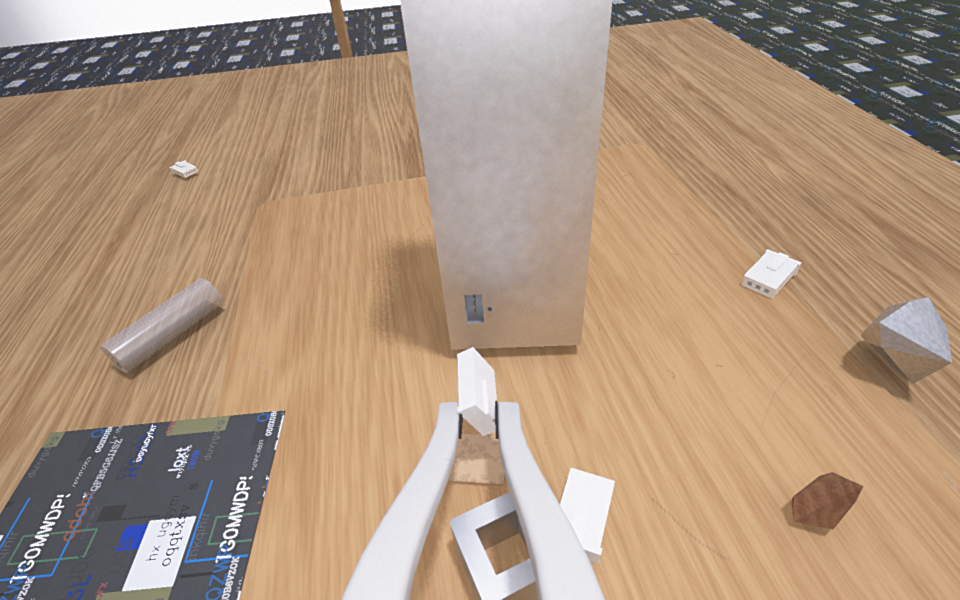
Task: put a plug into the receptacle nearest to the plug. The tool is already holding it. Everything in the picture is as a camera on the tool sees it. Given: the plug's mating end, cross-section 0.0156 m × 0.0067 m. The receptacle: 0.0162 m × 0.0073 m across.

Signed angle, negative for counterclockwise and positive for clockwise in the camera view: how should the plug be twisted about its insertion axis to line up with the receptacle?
27°
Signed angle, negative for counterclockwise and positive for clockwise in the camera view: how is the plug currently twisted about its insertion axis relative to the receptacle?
-27°
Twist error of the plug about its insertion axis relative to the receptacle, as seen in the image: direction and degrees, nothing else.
counterclockwise 27°
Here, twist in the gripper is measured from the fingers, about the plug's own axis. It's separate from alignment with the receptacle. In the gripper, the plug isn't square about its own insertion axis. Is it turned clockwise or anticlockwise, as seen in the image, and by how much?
anticlockwise, 30°
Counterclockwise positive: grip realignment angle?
-30°
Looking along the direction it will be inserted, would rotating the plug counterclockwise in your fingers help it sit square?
No
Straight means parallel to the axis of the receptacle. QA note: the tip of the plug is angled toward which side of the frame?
Left
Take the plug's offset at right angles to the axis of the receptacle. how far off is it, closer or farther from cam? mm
farther, 1.9 mm
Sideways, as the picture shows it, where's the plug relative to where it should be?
Too far right
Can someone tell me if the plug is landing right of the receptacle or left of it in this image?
It's landing right of it.
